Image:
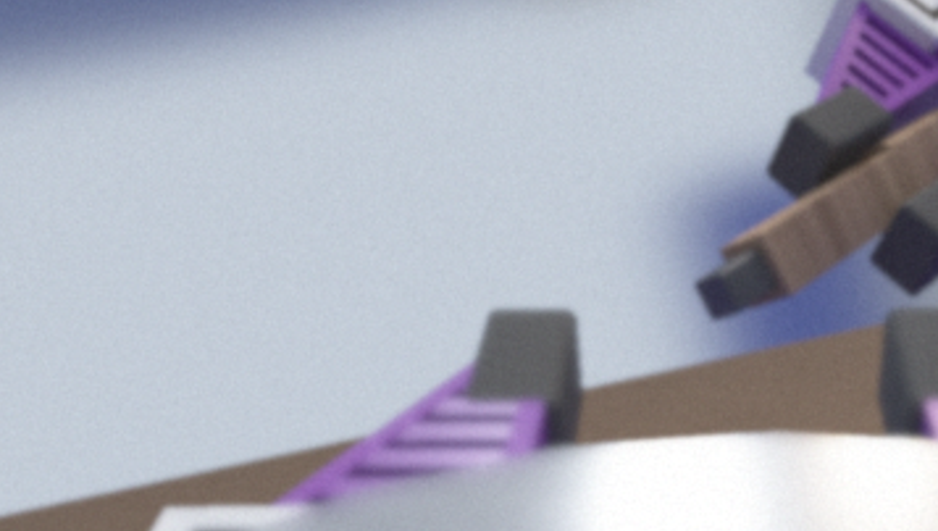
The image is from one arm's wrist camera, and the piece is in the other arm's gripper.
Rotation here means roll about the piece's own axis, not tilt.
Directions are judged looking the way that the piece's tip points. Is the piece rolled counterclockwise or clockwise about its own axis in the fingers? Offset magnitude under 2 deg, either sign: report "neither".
Counterclockwise

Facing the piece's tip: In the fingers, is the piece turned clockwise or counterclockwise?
Clockwise

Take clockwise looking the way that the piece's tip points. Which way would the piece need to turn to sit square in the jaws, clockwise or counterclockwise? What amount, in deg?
Clockwise, 32 deg
